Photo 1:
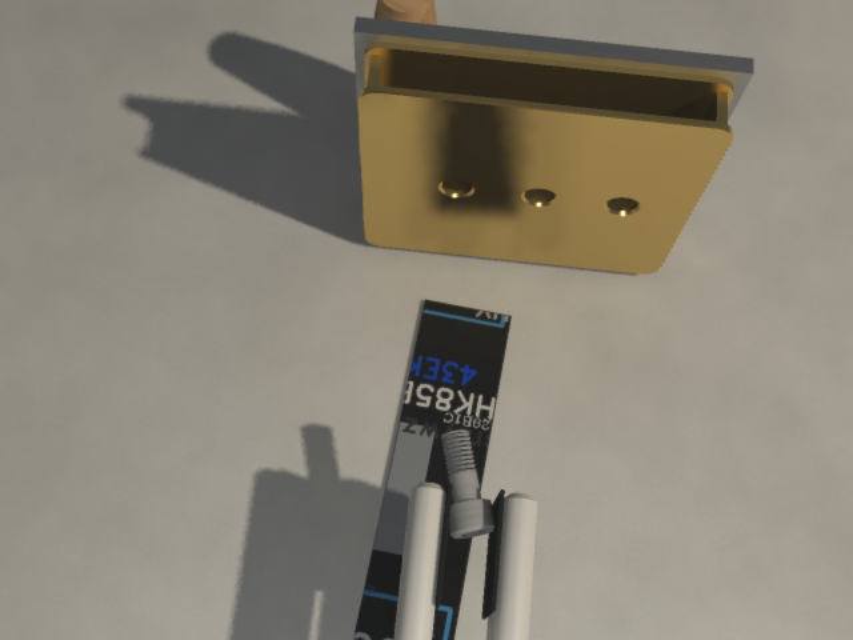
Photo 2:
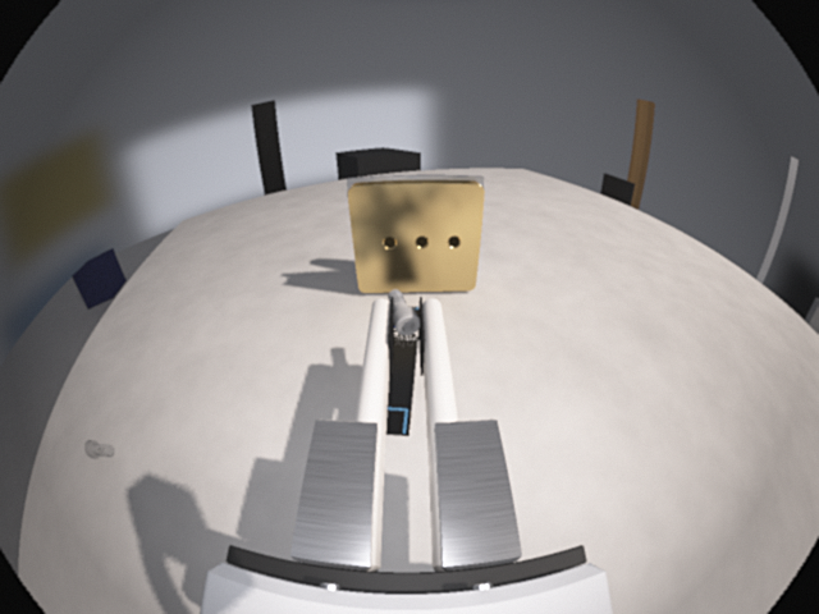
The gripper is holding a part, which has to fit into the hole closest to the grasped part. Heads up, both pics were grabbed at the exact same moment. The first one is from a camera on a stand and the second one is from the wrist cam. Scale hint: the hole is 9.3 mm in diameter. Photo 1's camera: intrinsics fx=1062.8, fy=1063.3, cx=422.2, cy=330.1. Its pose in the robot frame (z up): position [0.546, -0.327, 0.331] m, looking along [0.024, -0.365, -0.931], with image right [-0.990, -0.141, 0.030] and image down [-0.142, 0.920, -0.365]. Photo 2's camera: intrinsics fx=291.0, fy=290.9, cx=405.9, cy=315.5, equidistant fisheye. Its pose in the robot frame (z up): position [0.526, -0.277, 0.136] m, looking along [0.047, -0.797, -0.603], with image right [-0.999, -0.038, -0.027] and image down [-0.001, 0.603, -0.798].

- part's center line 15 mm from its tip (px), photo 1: (464,487)
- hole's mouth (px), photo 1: (456,188)
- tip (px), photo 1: (454,433)
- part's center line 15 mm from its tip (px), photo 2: (401,311)
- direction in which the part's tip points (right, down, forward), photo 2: [-0.27, -0.59, 0.76]
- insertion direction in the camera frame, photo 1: [0.10, -0.92, 0.37]
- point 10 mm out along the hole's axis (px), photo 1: (453,218)
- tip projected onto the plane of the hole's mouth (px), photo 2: (398,241)
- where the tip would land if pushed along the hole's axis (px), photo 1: (478,189)
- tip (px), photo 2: (394,295)
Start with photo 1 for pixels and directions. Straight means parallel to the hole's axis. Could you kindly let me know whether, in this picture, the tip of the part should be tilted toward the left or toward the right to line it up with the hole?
The tip should be tilted toward the right.
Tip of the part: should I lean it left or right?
Right.
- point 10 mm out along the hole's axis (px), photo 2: (389,248)
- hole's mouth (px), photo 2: (389,243)
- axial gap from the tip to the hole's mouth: 76 mm
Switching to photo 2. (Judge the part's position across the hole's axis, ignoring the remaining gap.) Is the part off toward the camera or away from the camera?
toward the camera
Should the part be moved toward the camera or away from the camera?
away from the camera
